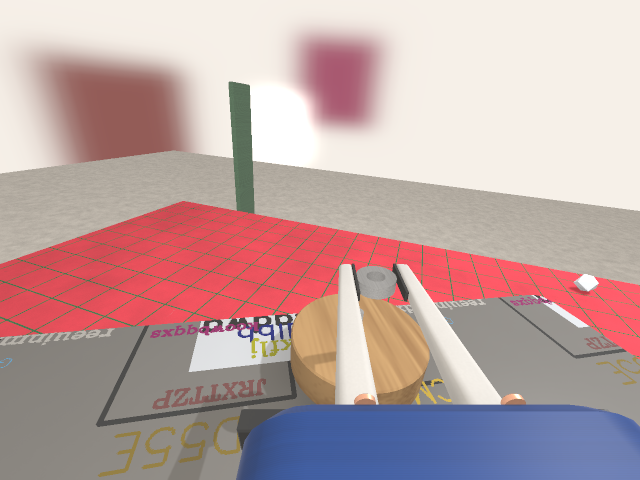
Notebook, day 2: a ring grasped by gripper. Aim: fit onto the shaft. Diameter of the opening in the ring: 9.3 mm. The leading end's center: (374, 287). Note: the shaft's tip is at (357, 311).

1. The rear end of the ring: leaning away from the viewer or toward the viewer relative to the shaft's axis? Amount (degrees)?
Toward, 2°

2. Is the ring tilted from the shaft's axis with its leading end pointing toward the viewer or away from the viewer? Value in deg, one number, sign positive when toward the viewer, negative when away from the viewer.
-2
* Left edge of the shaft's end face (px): (351, 310)
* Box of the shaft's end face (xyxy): [351, 307, 363, 315]
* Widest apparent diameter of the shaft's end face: 12 px
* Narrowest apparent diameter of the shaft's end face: 8 px
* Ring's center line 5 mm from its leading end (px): (375, 279)
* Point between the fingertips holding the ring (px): (373, 267)
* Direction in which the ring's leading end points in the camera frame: [0.00, 0.89, 0.46]
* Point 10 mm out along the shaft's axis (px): (360, 296)
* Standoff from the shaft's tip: 17.9 mm
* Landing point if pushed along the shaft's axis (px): (369, 315)
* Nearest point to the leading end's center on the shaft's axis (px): (362, 283)
